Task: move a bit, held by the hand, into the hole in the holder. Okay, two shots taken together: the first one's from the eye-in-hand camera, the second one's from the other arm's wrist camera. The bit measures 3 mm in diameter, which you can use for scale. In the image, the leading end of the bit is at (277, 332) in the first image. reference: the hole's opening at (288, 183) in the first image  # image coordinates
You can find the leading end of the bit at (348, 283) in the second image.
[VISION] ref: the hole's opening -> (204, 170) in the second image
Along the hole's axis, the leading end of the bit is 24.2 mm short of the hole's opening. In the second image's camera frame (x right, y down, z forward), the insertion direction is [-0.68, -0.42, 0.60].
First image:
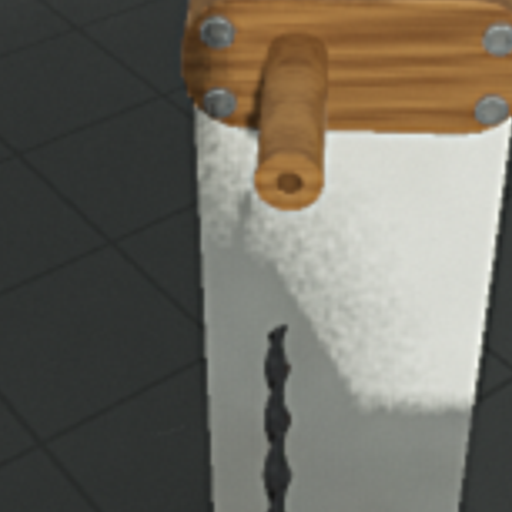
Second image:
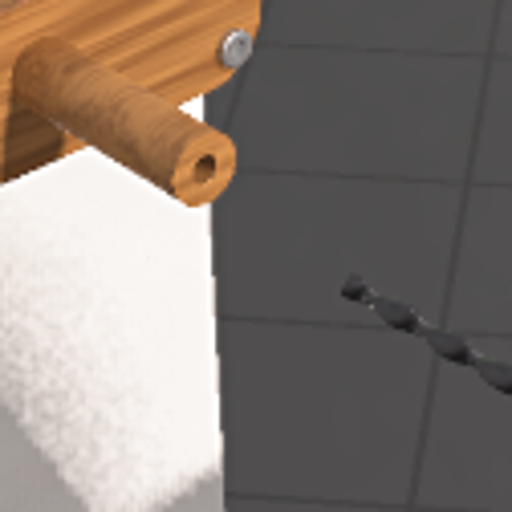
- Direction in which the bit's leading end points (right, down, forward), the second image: [-0.71, -0.43, 0.56]
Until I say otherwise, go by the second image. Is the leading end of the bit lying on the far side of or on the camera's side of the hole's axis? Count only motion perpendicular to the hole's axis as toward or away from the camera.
Far side
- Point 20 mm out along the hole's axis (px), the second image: (323, 242)
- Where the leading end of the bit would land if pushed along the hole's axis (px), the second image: (204, 195)
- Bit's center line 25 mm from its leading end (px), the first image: (277, 508)
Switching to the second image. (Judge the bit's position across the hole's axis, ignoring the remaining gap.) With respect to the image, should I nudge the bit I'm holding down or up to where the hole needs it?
up
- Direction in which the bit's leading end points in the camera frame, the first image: [0.00, -0.66, 0.75]
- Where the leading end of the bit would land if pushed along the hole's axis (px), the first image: (286, 203)
